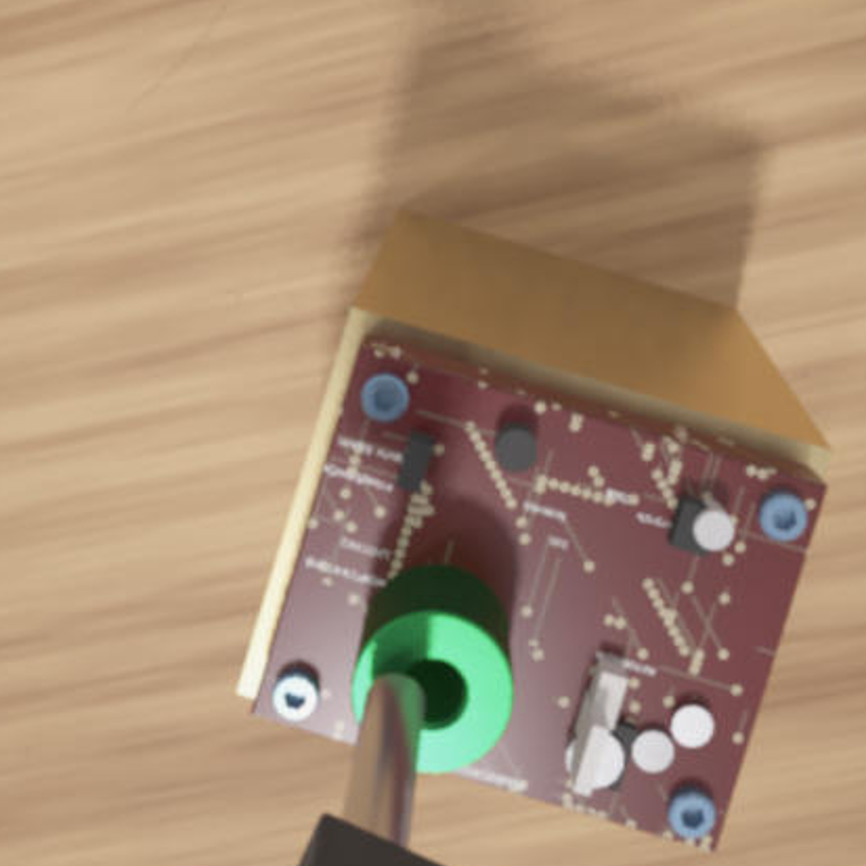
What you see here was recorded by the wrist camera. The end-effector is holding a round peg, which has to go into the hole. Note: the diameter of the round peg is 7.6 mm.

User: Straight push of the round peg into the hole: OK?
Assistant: No. Swing the round peg's tail end 6 deg towards the camera, pivoting on its tip. Shift the round peg 4.6 mm right. Then slide it straight in.
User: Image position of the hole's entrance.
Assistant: x=432, y=694
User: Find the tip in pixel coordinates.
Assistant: x=394, y=702
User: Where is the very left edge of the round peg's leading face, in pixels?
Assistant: x=364, y=698
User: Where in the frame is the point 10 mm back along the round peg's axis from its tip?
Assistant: x=384, y=764
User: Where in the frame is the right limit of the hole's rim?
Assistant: x=464, y=697
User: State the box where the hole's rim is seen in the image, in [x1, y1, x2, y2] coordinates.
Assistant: [399, 662, 464, 726]
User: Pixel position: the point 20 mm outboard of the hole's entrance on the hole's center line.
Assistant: x=425, y=809
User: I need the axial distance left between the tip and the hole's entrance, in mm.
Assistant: 2.6
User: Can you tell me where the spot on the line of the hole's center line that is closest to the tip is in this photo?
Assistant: x=431, y=707
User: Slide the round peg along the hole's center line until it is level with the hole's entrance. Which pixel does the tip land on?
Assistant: x=396, y=689
